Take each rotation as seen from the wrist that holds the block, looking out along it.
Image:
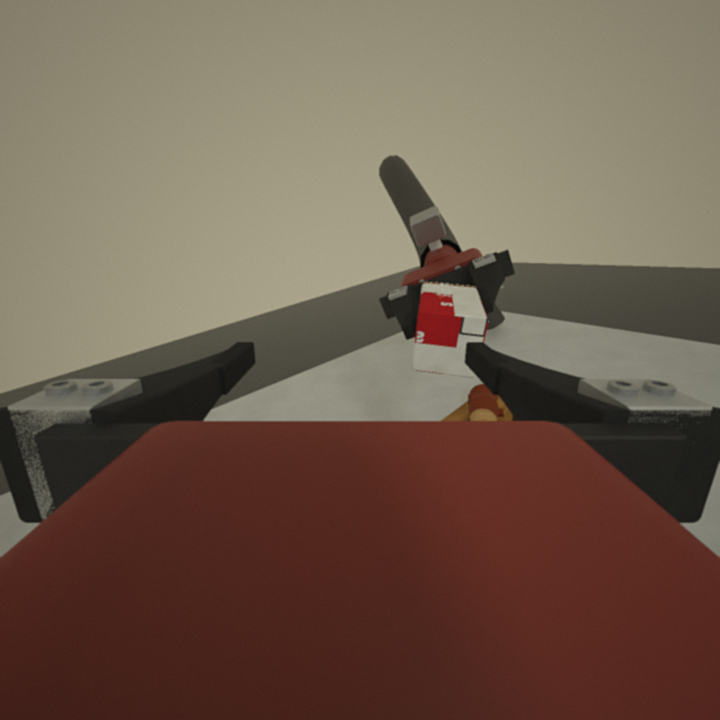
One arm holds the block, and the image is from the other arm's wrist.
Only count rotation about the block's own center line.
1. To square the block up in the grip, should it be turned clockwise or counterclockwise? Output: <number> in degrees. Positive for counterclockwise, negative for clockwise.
-27
